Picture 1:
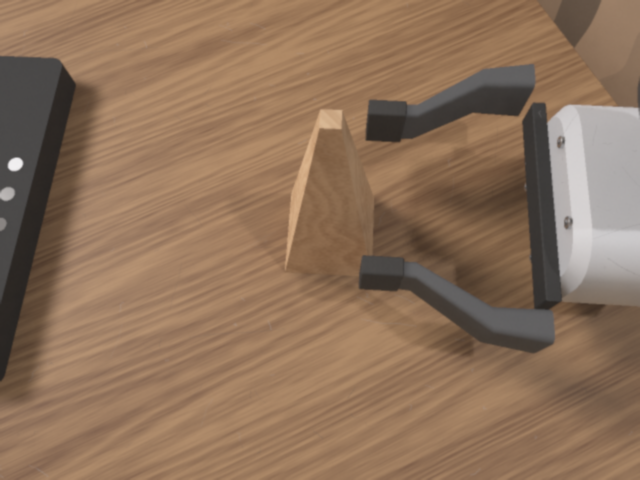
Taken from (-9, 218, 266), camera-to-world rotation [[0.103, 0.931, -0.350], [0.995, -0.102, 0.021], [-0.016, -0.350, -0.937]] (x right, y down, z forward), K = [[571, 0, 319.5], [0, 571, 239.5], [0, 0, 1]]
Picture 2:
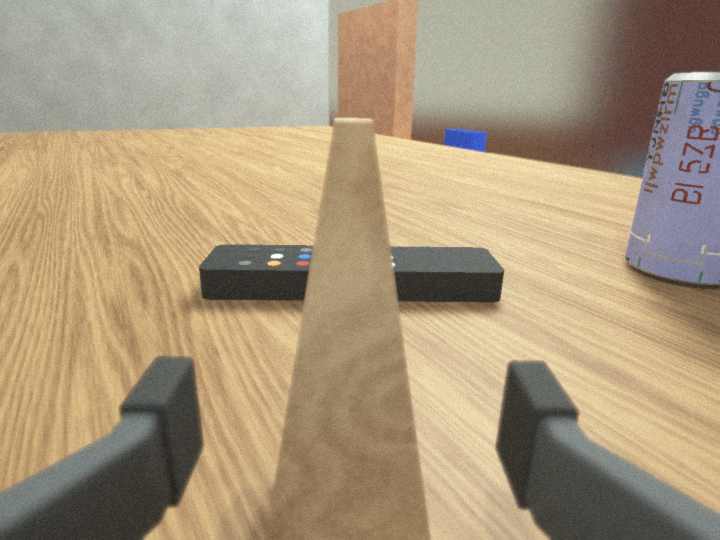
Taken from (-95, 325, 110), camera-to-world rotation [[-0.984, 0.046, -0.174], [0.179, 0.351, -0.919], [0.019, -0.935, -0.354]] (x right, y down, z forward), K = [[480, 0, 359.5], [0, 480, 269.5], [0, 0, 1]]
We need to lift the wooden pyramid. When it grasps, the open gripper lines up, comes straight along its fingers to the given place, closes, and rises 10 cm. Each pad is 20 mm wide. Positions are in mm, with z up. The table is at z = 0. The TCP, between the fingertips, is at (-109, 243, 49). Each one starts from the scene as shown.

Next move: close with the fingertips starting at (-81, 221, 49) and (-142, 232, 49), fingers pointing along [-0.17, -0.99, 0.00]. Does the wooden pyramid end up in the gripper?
Yes.

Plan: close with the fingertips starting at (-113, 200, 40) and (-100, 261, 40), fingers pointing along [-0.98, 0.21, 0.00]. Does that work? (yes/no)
yes

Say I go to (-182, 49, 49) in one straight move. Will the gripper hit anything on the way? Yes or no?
Yes

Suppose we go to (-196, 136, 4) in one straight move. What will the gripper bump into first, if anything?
The wooden pyramid
